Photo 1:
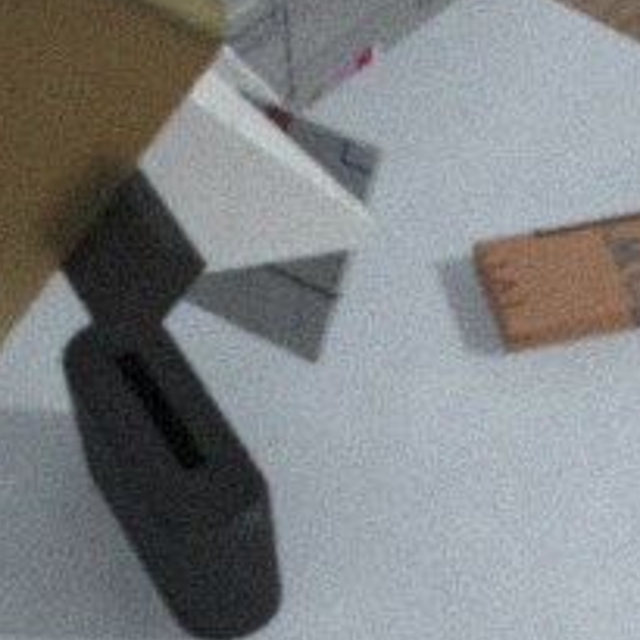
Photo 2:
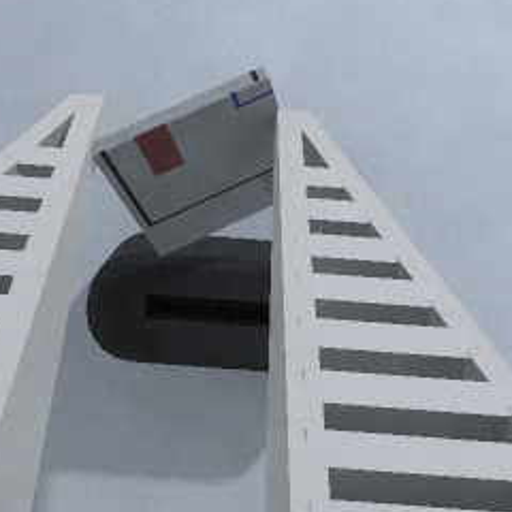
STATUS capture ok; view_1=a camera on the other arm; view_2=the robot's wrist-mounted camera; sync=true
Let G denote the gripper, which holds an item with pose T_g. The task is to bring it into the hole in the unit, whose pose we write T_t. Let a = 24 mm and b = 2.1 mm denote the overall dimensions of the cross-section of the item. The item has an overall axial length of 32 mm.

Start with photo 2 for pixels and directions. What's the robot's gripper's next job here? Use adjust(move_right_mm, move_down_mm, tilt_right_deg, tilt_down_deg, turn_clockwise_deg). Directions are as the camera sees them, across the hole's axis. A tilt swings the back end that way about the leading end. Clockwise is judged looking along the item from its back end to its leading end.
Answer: adjust(-0.8, 15.8, 12, 31, 29)
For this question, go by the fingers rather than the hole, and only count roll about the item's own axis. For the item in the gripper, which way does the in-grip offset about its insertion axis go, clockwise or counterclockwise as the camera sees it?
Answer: counterclockwise
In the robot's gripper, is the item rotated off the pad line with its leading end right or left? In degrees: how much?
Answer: right, 14°
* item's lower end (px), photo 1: x=249, y=330
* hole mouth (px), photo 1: x=158, y=408
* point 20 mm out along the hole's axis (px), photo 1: x=140, y=313
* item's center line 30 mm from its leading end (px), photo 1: x=306, y=132
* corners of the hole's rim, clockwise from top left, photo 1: x=111, y=356, x=134, y=347, x=208, y=462, x=184, y=472
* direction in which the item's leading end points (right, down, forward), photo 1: [-0.29, 0.85, 0.43]
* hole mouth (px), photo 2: x=225, y=312
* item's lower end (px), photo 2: x=230, y=218
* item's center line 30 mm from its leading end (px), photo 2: x=182, y=118
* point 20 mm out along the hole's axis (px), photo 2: x=225, y=346
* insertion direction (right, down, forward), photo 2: [-0.01, 0.10, 0.99]
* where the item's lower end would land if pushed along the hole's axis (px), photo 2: x=230, y=212
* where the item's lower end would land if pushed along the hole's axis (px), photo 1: x=254, y=366
